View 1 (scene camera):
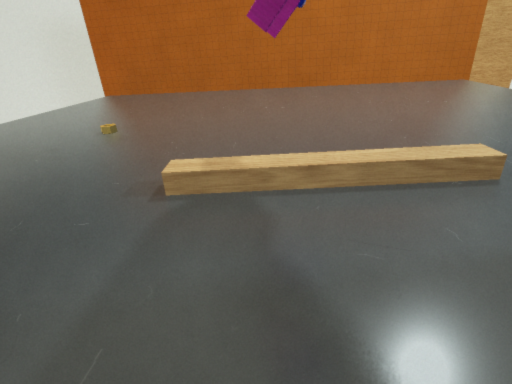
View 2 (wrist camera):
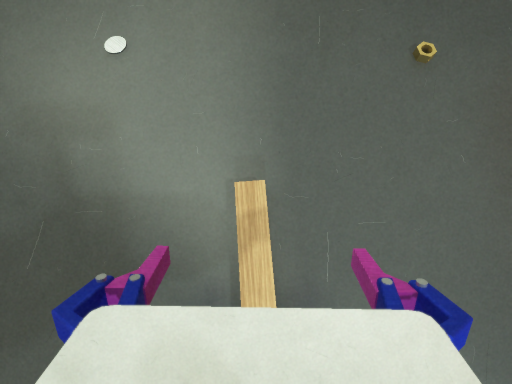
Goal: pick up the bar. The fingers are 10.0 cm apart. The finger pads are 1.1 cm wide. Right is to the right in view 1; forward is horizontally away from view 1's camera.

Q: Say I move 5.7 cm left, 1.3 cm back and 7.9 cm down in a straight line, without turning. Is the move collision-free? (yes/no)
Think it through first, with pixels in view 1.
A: Path of the gripper's tip: (264, 30) to (191, 157)
Height above the table: 10.6 cm to 2.7 cm
Nothing is in the way.
Answer: yes
